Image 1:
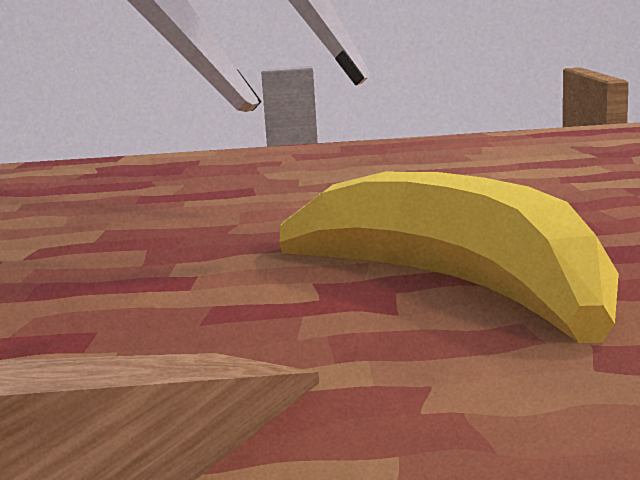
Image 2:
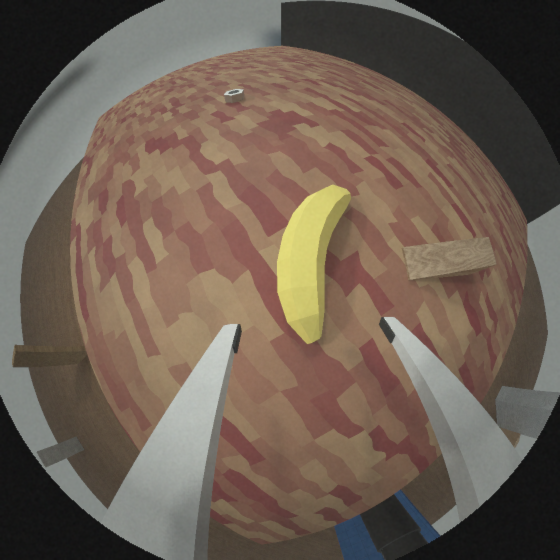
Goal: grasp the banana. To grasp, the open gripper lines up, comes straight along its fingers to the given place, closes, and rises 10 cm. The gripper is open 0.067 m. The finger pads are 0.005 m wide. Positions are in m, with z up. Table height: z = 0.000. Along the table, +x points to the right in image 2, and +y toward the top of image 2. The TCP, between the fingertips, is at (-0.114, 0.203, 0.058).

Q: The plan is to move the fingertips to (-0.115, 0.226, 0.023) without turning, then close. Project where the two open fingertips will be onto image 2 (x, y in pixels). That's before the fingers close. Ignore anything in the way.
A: (251, 291) and (350, 288)

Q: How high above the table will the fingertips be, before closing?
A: 0.023 m

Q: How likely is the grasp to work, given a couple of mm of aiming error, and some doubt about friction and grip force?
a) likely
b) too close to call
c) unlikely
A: b

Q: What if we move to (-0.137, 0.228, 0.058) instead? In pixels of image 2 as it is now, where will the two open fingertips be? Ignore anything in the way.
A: (197, 275) and (333, 271)

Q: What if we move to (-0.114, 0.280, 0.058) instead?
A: (249, 189) and (360, 191)
